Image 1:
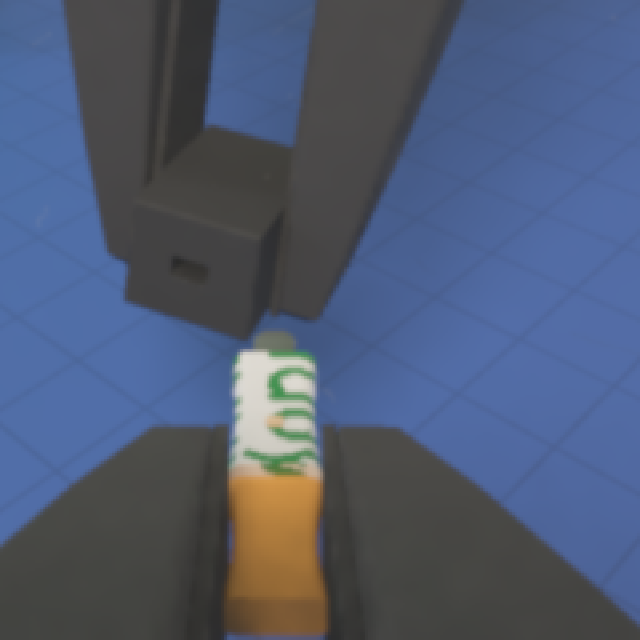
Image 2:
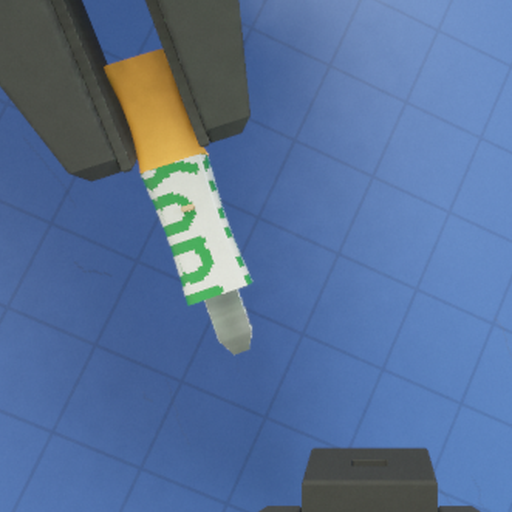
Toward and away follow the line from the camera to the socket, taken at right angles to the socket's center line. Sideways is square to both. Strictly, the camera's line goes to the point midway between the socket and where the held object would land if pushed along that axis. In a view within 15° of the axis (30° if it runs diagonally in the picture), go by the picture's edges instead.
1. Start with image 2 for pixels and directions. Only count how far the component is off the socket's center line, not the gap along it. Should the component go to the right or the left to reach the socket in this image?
The right
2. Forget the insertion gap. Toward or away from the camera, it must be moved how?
Away from the camera
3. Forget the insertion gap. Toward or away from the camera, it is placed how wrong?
Too much toward the camera
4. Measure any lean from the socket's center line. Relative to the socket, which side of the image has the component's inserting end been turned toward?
Right
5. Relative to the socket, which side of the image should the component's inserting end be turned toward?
Left
